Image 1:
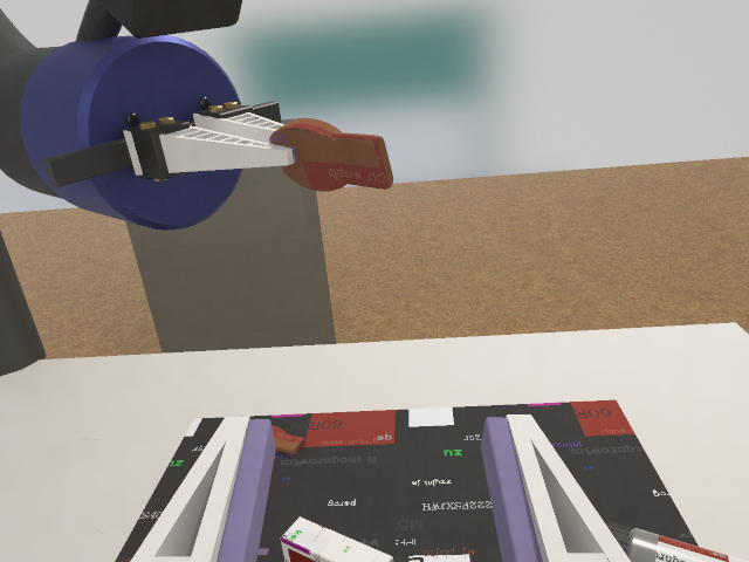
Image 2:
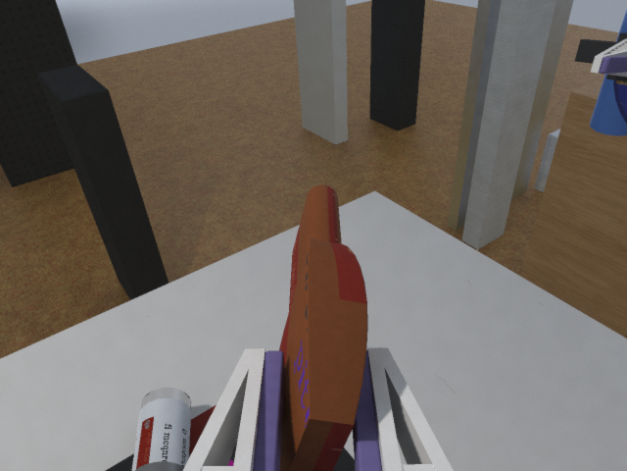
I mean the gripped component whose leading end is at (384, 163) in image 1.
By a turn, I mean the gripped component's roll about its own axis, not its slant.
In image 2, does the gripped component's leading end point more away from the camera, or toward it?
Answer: Away
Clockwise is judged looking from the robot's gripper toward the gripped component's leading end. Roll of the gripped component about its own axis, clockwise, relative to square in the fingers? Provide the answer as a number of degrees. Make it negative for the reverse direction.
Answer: 14
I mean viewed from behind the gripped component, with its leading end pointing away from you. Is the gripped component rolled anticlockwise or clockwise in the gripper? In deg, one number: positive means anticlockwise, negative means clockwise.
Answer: -14
